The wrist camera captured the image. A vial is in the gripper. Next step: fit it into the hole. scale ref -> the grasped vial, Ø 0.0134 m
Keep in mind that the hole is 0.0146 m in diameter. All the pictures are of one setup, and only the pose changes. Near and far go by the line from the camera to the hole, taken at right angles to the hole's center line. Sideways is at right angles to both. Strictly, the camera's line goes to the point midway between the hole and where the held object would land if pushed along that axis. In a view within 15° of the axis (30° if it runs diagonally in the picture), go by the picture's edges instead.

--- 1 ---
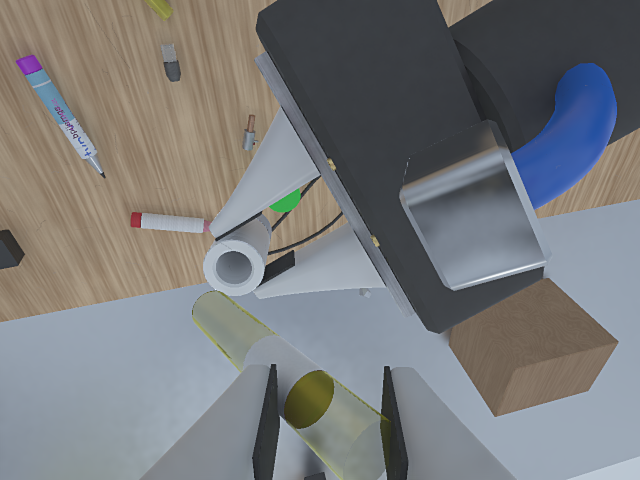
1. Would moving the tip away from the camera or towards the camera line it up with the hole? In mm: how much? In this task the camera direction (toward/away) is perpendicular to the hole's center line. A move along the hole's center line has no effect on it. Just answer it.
3.2 mm towards

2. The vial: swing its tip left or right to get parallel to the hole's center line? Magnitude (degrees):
29 degrees right
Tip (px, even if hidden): [210, 309]

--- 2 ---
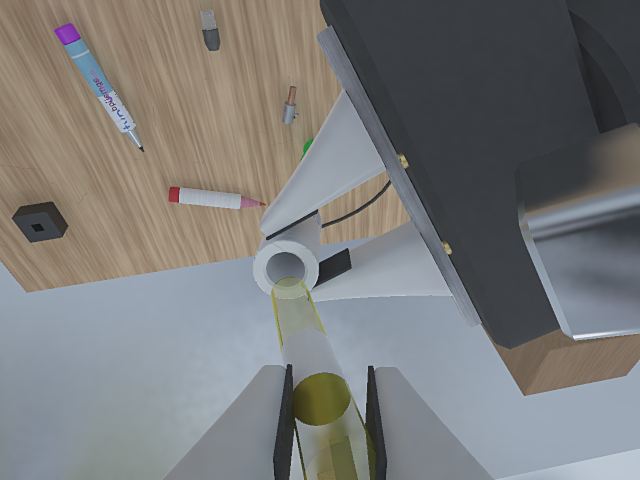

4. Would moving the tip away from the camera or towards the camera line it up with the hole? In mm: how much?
4.6 mm towards

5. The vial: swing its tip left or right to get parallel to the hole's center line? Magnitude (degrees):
11 degrees right
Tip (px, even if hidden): [289, 293]

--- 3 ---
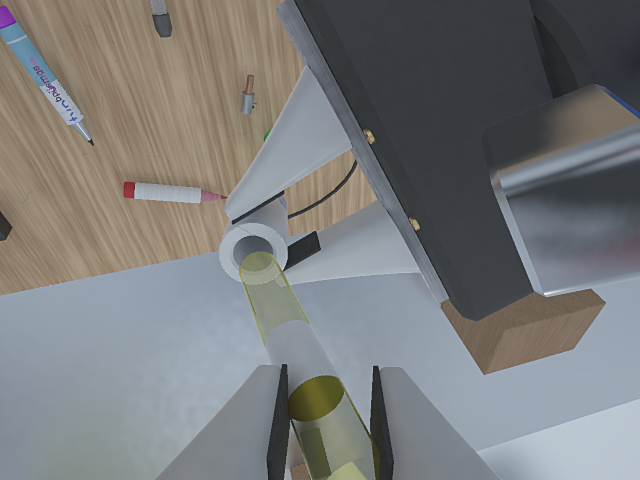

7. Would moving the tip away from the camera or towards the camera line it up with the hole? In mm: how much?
0.4 mm towards

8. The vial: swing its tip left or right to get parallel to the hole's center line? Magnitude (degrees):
17 degrees right
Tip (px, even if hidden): [257, 267]

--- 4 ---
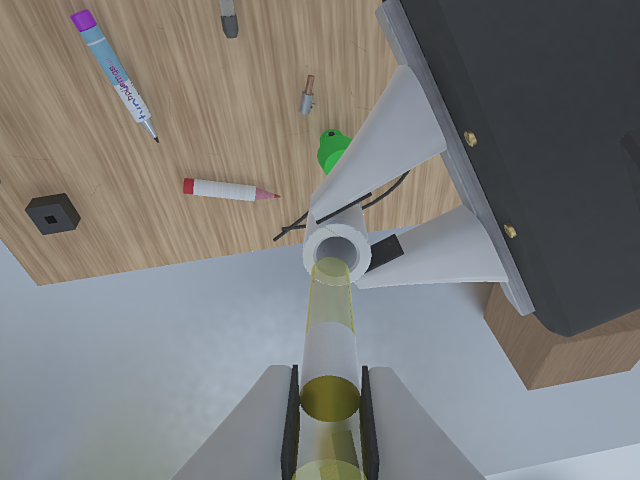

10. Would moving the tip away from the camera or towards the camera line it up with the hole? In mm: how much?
4.9 mm towards

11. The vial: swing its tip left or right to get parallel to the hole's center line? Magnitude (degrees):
0 degrees
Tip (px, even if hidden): [330, 272]

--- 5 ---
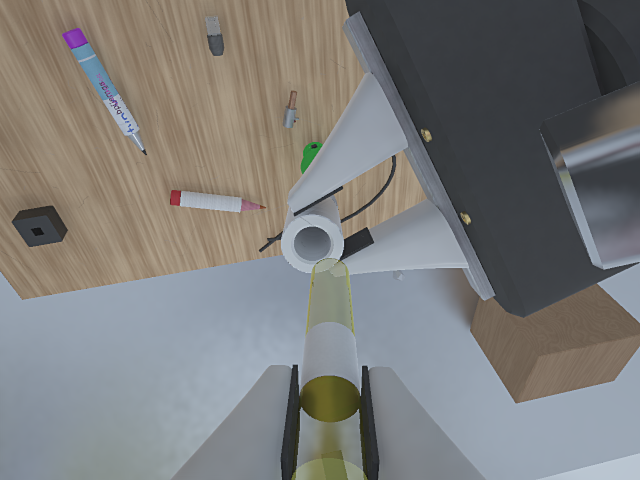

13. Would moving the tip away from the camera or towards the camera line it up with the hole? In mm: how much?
4.6 mm towards

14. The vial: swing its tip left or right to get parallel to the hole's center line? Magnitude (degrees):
2 degrees left
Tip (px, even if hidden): [330, 273]
